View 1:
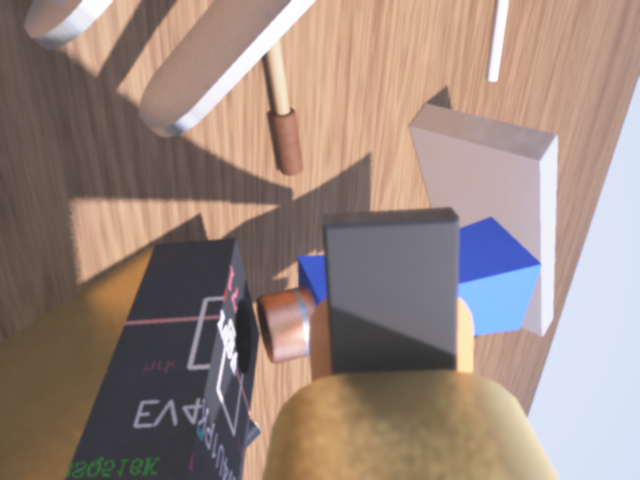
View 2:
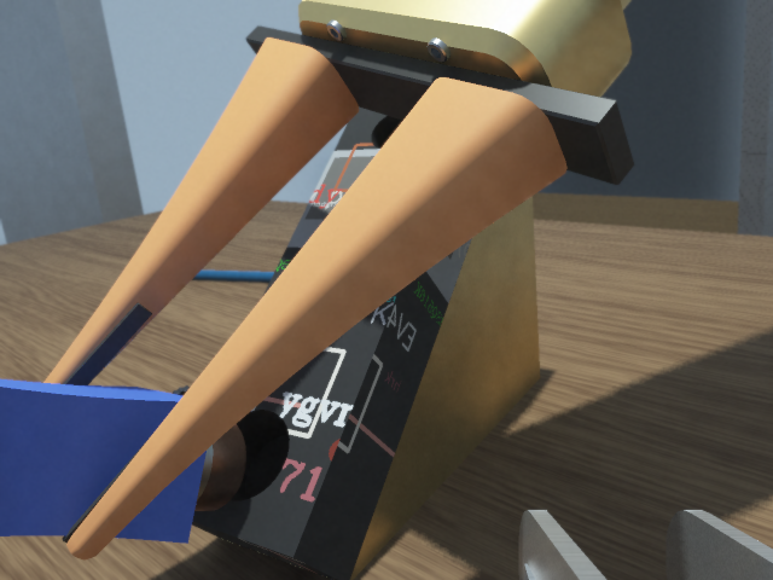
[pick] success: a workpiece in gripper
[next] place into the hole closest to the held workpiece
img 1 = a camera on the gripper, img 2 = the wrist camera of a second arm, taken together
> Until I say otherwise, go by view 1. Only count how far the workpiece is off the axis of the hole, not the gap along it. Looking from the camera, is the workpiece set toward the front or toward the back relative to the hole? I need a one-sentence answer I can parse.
It is set toward the back.
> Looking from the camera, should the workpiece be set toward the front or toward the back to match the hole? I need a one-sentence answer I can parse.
It should be set toward the front.
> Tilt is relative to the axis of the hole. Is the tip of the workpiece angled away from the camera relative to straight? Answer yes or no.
no
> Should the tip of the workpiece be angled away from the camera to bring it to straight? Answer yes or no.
yes
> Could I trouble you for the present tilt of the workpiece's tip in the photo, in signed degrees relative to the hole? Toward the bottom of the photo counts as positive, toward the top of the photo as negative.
+10°
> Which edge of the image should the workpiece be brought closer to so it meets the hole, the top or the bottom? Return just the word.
bottom
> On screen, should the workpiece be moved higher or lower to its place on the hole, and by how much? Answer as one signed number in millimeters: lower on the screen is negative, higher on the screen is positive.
-1.4 mm
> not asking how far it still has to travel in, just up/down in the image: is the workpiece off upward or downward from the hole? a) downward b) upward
b
